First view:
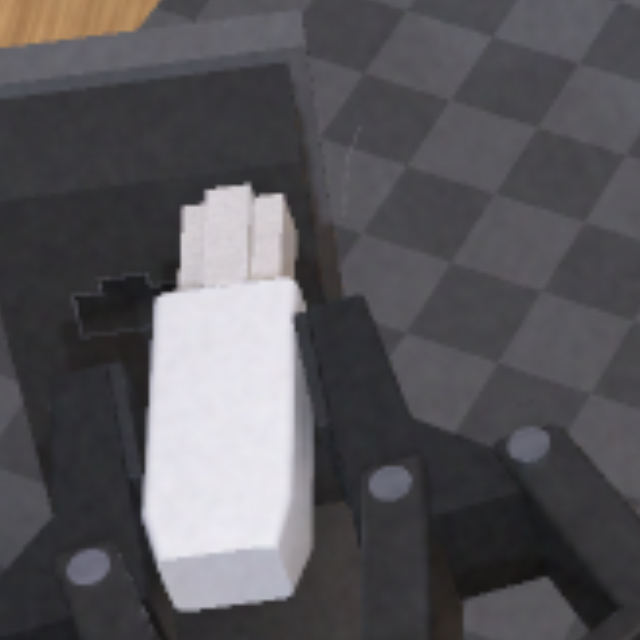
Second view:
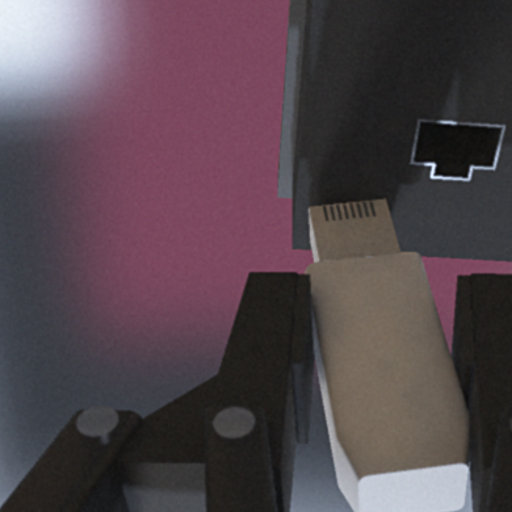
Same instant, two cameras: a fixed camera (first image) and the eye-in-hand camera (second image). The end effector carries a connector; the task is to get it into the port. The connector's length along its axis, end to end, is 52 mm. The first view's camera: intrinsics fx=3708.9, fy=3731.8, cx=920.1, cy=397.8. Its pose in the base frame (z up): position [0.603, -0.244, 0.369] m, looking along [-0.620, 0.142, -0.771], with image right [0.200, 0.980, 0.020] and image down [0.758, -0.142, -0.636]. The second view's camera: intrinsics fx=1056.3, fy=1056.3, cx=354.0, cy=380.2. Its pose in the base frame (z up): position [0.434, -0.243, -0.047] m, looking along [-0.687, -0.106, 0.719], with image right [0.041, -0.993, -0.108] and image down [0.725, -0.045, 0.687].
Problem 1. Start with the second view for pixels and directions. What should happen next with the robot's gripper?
Swing the connector's back end 6° to the left, pivoting on its tip. Twist it 7° clockwise, as seen from its back end. Move the connector 17 mm to the right and 10 mm nearer to the camera. Then guide it straight in.
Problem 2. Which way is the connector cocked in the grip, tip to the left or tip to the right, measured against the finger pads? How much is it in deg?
10° left
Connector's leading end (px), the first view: (239, 217)
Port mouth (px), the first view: (130, 309)
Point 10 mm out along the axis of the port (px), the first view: (136, 373)
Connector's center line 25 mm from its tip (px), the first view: (233, 384)
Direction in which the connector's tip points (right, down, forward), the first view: [-0.09, -0.77, 0.63]
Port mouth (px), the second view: (457, 144)
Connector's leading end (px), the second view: (347, 219)
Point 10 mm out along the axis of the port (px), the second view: (465, 186)
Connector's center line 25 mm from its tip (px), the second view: (374, 335)
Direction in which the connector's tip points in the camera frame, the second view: [-0.15, -0.73, 0.67]
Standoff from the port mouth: 1 mm
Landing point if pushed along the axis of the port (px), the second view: (347, 216)
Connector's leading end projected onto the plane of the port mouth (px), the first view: (239, 212)
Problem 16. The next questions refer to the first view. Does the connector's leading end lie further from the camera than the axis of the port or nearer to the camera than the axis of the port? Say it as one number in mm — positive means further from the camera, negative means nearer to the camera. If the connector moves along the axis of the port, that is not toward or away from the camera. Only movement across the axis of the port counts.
-15
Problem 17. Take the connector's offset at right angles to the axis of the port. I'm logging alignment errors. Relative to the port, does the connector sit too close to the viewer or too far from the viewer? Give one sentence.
It sits too close to the viewer.
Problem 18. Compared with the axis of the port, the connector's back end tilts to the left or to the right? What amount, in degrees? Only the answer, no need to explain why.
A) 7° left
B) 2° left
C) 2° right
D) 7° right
A
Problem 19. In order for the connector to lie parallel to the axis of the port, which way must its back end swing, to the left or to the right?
Right
